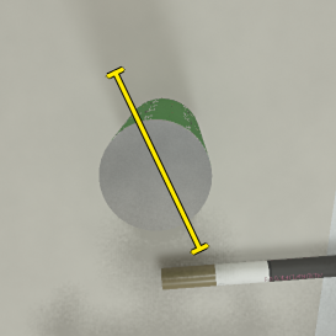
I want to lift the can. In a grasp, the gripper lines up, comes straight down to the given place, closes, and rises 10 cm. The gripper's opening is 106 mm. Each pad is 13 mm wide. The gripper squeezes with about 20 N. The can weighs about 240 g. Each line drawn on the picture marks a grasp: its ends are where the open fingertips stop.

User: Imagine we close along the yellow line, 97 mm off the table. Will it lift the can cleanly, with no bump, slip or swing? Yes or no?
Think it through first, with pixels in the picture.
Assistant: Open fingertips: (115, 72) and (199, 249)
Way in: clear.
The fingers overlap it by 37 mm from their tips.
Width at the pads: 52 mm
Once gripped, the pads press on it head-on.
Weight: about 240 g
Center of mass: (159, 151), 0 mm horizontally from the middle of where it's gripped
The pads can hold that.
Answer: Yes
